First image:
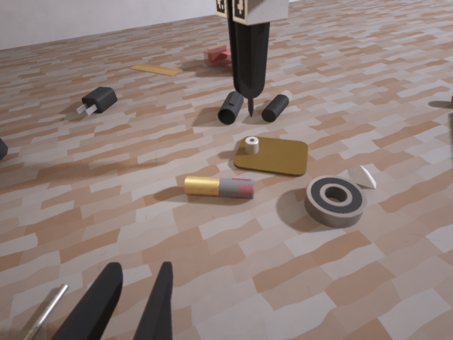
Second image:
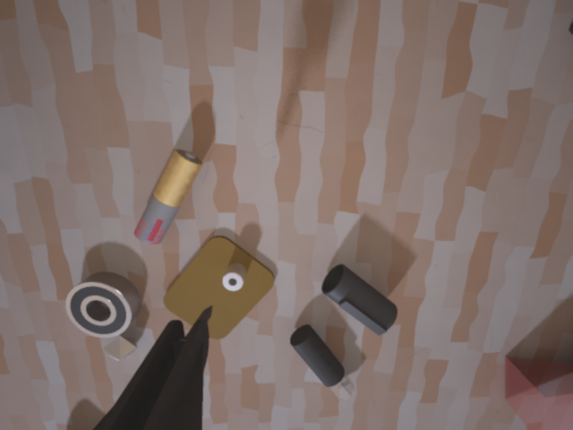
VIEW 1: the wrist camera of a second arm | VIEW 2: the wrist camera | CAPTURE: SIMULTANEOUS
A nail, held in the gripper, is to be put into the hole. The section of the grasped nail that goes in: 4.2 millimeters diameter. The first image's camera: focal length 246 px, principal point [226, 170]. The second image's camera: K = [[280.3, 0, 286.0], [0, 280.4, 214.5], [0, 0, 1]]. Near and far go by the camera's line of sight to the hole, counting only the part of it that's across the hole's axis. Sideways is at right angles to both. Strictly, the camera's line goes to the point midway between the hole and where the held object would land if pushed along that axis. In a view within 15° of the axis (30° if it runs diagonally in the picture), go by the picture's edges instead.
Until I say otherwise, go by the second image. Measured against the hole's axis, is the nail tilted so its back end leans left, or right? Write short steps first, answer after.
Tip at [212, 305]
10 mm back along its center line: [203, 318]
If it were straight, that would be at [205, 320]
The difference has a component of 2.3 px left
At about 2.46 px/mm, that's 2.3 / 2.46 = 0.9 mm
Its back end leans asin(0.9 / 10) = 5° that way, so its tip points right
So: left
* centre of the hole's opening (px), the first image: [251, 140]
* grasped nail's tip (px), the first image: [251, 117]
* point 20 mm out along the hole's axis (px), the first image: [251, 119]
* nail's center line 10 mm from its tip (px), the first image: [250, 105]
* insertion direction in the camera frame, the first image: [0.07, 0.74, 0.67]
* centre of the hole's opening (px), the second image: [232, 282]
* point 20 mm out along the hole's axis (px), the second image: [223, 304]
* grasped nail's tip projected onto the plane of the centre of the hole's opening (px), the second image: [224, 277]
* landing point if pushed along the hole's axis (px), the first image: [251, 143]
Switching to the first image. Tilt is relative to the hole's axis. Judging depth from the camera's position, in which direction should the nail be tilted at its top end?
Away from the camera's position
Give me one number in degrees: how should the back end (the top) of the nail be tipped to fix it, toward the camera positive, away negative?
-6°
